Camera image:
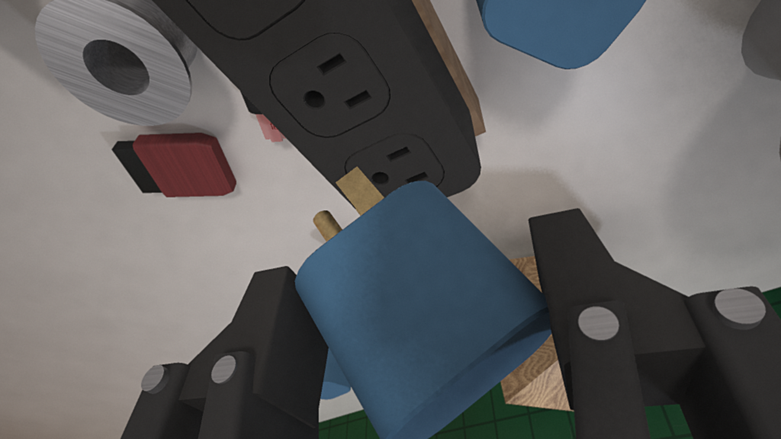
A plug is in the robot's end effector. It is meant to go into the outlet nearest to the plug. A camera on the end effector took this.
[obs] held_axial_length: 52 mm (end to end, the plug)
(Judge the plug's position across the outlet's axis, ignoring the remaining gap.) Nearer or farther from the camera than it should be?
farther
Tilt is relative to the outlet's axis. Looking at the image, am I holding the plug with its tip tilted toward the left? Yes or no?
Yes
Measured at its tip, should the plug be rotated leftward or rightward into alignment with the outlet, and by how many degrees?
Rightward, 32°
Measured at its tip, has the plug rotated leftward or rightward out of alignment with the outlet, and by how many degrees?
Leftward, 32°
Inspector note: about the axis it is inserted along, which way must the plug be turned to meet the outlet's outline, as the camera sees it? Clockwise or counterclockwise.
counterclockwise
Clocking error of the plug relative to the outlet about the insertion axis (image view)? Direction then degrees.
CW 10 deg
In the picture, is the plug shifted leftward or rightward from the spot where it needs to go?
It's shifted rightward.
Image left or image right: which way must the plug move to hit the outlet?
Image left
